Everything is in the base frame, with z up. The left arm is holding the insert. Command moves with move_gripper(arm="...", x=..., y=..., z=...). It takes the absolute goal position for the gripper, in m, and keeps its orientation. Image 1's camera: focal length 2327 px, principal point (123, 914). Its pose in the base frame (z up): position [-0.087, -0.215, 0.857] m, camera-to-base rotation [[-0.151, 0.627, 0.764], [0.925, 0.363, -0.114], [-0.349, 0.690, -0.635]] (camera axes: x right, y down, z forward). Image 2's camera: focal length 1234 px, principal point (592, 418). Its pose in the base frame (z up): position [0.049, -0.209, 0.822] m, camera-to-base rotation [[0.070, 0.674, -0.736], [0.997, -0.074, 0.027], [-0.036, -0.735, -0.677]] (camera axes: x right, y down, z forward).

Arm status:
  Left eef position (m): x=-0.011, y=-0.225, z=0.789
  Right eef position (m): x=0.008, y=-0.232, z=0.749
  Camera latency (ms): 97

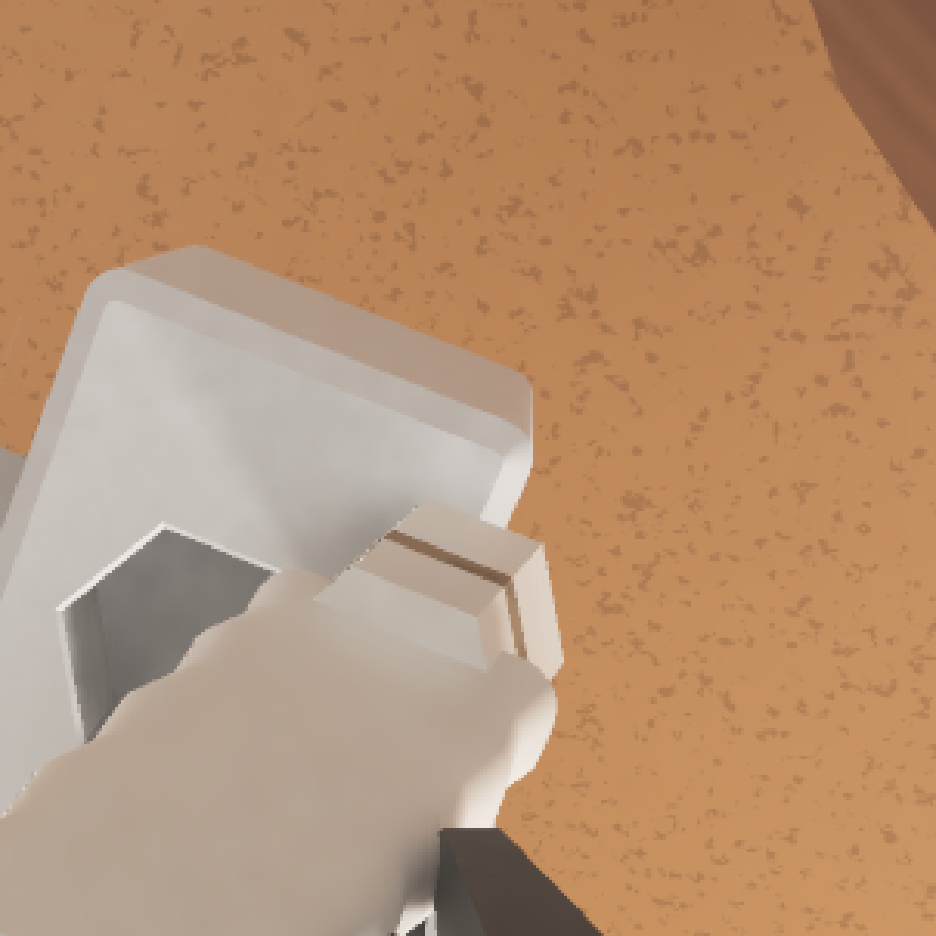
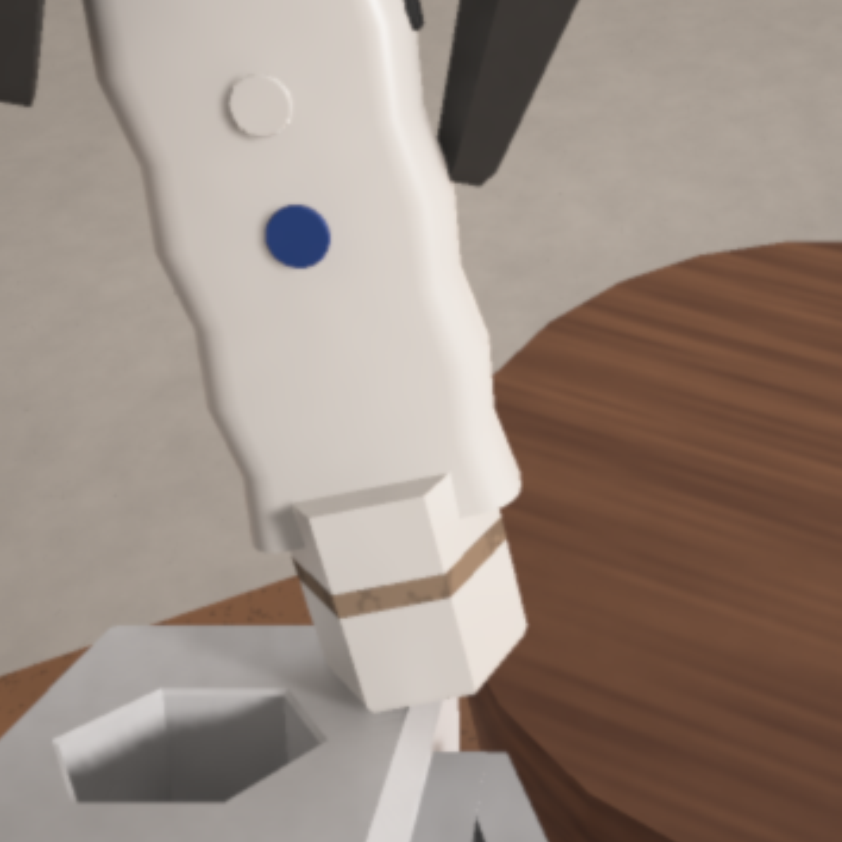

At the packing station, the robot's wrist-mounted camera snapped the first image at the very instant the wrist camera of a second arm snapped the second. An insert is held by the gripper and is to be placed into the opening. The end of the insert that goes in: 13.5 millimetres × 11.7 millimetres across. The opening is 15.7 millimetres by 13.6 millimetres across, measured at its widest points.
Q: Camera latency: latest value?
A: 97 ms
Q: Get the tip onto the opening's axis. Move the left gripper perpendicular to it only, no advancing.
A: move_gripper(arm="left", x=-0.004, y=-0.238, z=0.794)
